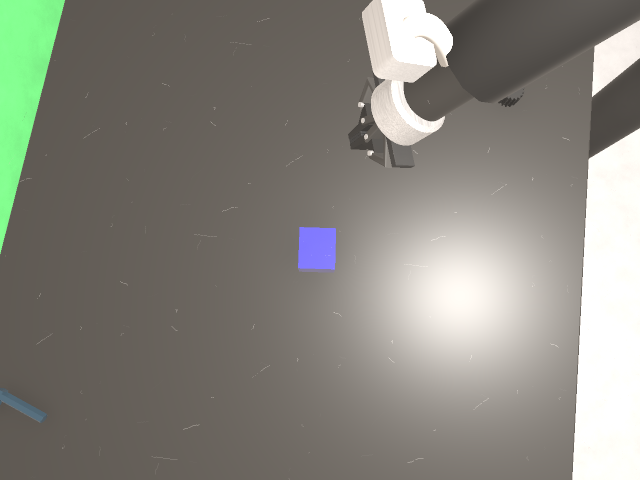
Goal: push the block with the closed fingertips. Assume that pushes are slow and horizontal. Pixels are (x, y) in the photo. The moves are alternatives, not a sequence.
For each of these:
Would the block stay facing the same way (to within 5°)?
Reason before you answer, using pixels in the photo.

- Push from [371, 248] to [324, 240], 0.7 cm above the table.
Center of mass: [317, 250]
Looking along the push, its line passes 1.2 cm right of the center of mass.
Pushing on the right turns it counterclockwise.
Answer: No.

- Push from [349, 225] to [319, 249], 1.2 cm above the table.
Center of mass: [317, 250]
The line of the push goes through the center of mass.
The fingertip meets that side 40° from head-on, so it slides along it, and the force ends up right of the center of mass.
That turns it counterclockwise.
Answer: No.
